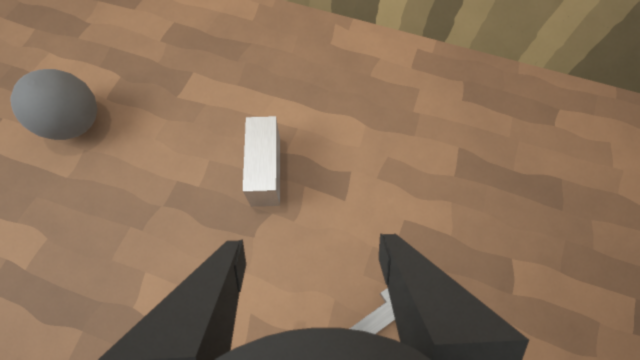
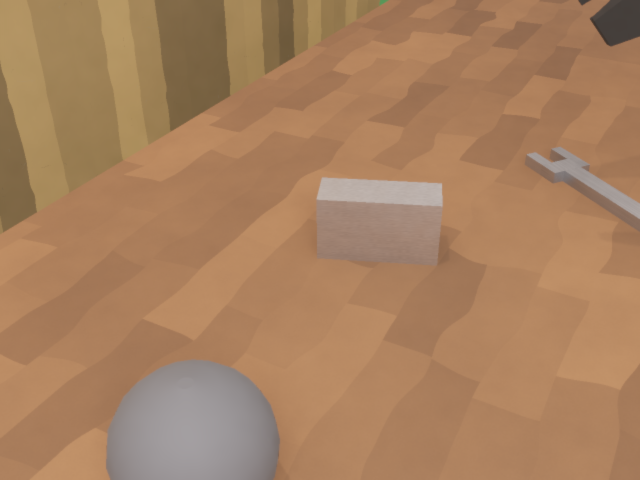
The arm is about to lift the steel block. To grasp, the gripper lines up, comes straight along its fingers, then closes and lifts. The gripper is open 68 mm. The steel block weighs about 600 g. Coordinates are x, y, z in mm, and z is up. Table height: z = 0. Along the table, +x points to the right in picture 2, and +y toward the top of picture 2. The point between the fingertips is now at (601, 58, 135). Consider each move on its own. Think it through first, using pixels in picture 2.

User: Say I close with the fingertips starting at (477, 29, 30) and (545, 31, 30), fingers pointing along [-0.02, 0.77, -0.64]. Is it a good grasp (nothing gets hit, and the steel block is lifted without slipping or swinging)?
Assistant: Open fingertips: (356, 205) and (472, 204)
Their height above the table: 30 mm
Way in: a finger hits the steel block at (357, 201).
Answer: No.

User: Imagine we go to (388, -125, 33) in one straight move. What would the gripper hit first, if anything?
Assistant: Path of the gripper's tip: (585, 11) to (156, 390)
Height above the table: 135 mm to 33 mm
After 245 mm, a finger hits the ball at (249, 381).
Answer: The ball
